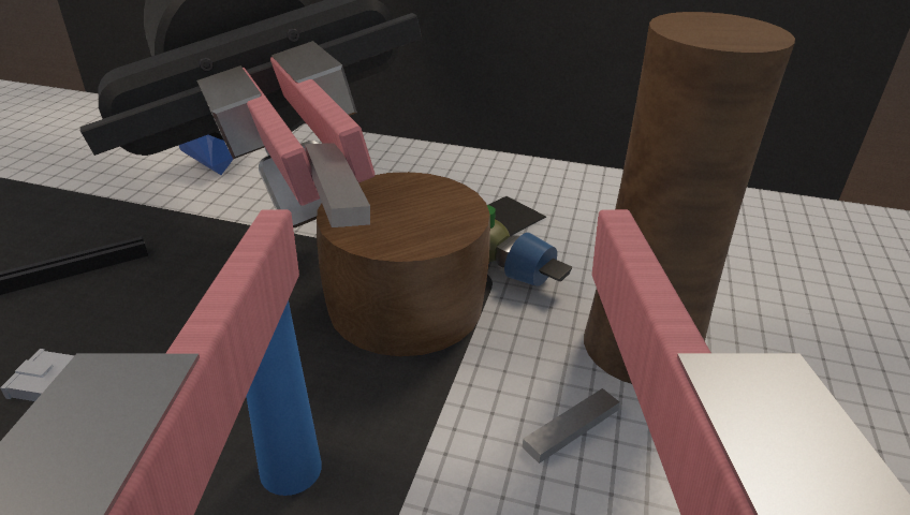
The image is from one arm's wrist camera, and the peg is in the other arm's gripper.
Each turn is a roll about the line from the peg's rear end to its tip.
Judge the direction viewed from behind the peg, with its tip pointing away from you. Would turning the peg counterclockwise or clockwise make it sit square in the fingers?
clockwise
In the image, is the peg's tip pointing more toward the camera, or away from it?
toward
